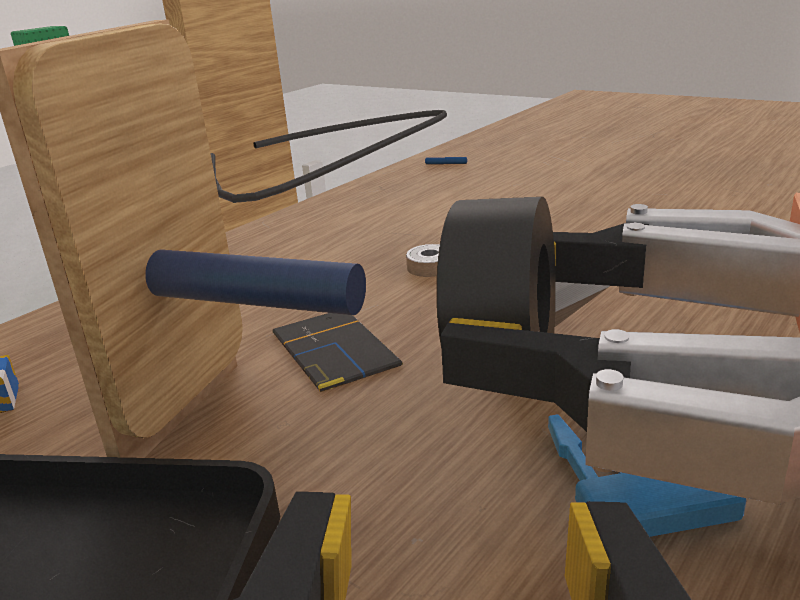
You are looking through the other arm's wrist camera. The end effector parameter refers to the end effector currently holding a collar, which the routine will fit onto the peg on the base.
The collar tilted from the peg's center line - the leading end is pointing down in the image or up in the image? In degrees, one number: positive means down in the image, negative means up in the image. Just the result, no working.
+5

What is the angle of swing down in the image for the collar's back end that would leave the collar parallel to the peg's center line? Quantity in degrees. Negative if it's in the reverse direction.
+5

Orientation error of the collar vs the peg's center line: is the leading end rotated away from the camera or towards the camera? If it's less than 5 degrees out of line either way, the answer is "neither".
neither

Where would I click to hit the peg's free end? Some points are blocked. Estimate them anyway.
(356, 289)

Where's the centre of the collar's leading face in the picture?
(461, 291)

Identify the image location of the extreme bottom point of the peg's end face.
(354, 315)

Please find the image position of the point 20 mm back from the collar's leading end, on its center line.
(543, 291)

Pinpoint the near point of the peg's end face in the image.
(346, 288)

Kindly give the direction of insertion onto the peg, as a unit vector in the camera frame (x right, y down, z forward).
[-0.94, -0.08, 0.33]

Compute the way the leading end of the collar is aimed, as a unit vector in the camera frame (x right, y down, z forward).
[-0.95, 0.00, 0.32]

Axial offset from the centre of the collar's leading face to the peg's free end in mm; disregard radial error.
28.3 mm

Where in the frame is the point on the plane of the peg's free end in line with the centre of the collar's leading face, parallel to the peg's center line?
(355, 283)
